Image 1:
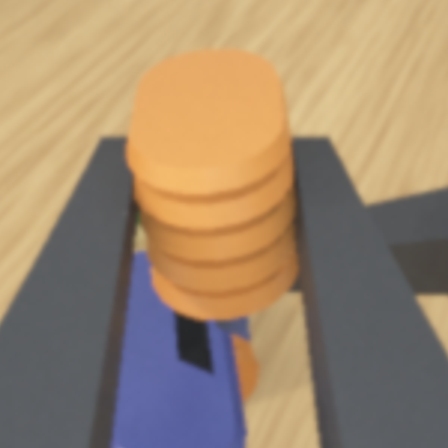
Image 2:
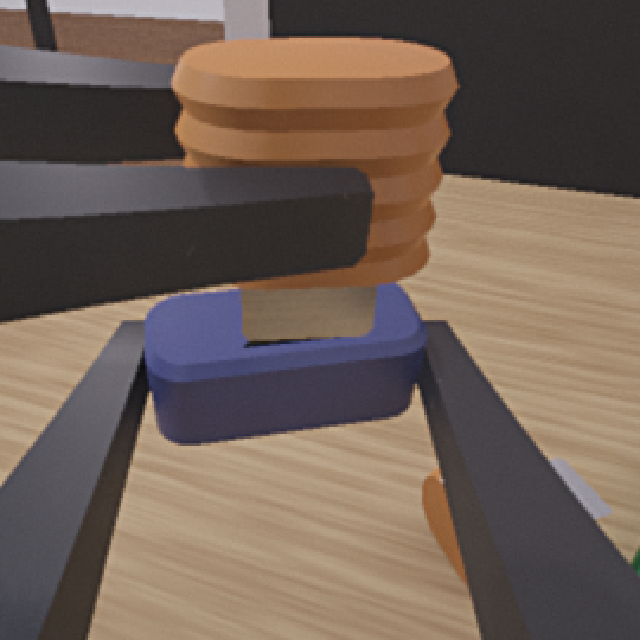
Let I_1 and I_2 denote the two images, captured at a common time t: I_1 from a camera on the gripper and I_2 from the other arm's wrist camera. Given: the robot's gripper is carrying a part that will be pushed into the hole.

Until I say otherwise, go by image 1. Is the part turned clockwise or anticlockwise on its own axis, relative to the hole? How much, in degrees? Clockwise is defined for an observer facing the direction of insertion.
6° clockwise
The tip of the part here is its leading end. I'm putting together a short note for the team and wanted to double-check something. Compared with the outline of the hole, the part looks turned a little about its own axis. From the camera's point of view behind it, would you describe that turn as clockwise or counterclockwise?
Clockwise
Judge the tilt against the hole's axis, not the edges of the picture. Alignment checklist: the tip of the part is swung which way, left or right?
right
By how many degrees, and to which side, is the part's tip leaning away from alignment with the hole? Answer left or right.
6 degrees, right
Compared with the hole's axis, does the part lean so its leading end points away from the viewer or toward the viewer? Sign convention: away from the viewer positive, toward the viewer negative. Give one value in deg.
0
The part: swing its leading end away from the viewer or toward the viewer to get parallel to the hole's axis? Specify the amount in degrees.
0°
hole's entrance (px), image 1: (192, 330)
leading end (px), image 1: (232, 301)
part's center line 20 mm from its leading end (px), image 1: (223, 226)
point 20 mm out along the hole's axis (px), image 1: (190, 258)
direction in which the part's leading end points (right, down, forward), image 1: [0.09, 0.83, 0.54]
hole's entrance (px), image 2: (298, 330)
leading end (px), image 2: (305, 328)
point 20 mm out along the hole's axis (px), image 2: (302, 249)
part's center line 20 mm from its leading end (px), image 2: (309, 231)
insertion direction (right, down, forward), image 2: [-0.02, 0.77, 0.64]
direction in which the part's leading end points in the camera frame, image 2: [-0.01, 0.83, 0.56]
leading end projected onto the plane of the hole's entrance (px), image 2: (303, 359)
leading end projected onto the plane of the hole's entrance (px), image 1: (232, 329)
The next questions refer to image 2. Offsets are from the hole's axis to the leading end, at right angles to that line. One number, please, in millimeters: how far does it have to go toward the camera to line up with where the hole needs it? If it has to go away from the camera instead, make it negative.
-8.3 mm
